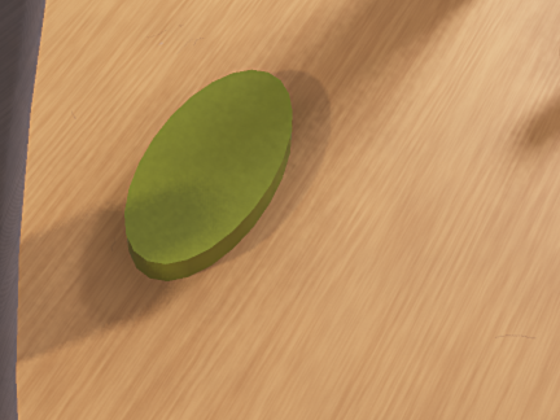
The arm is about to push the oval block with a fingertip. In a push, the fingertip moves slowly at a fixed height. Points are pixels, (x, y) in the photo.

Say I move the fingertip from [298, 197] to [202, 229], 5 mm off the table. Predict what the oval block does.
It slides, and turns clockwise by about 25° (seen from above).
